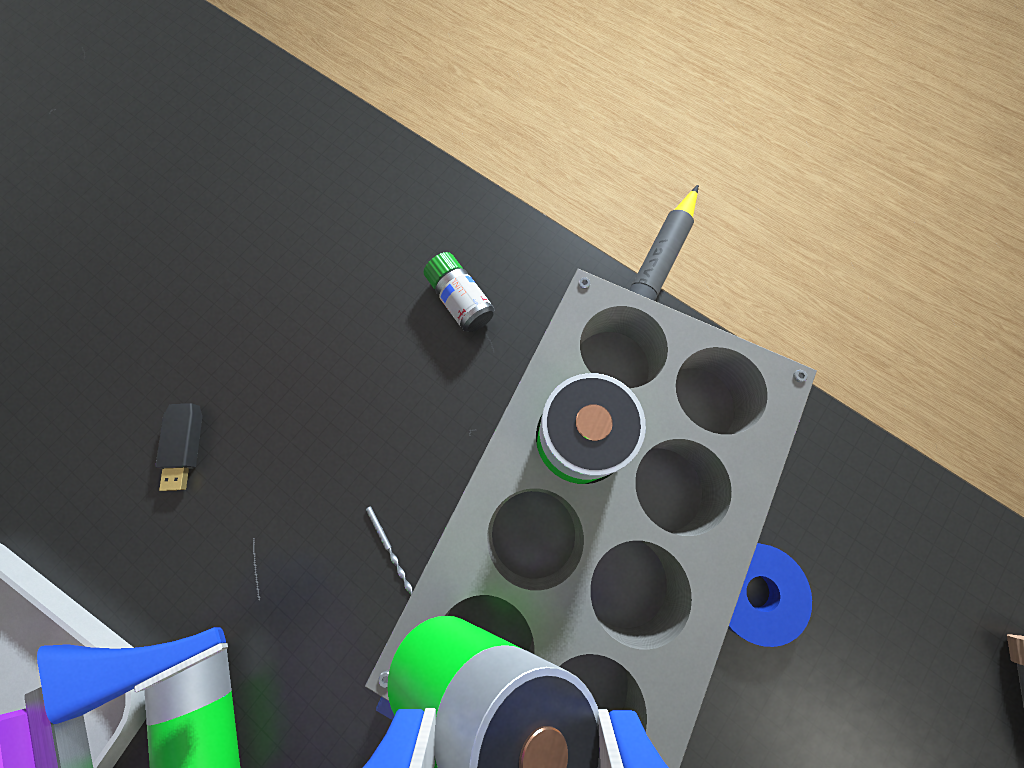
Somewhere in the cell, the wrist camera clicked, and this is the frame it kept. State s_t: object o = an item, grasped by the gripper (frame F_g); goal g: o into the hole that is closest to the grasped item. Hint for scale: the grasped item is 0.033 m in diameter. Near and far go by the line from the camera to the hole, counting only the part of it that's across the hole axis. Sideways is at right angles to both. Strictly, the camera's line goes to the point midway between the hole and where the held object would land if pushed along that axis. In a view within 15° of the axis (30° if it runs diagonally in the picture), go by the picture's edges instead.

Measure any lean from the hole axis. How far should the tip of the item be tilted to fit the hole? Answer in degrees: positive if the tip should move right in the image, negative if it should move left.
+27°
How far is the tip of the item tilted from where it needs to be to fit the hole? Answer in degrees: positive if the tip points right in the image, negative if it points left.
-27°
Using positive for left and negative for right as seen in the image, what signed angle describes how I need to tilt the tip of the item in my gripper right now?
-27°
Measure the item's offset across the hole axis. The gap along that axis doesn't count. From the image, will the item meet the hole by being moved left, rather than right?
No
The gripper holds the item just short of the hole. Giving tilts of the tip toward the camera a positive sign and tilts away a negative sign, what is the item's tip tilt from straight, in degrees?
-13°
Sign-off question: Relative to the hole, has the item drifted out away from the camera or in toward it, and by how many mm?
Out away from the camera, 8.1 mm
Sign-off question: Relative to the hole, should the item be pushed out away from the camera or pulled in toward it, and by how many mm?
In toward the camera, 8.1 mm
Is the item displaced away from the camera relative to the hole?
Yes
